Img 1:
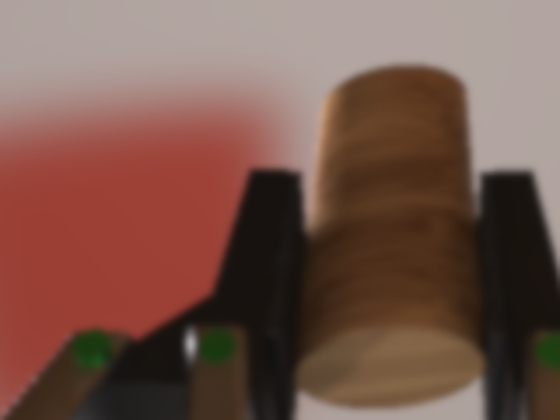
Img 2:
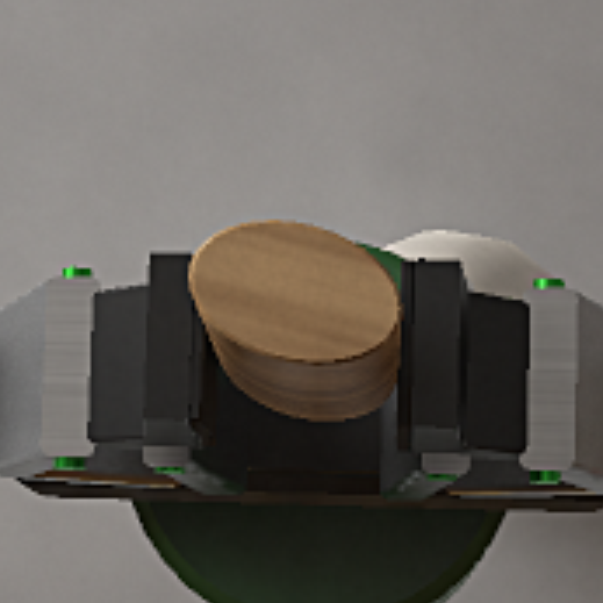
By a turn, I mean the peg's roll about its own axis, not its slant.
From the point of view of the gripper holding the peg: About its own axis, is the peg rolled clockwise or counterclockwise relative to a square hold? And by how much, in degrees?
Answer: Counterclockwise, 14°
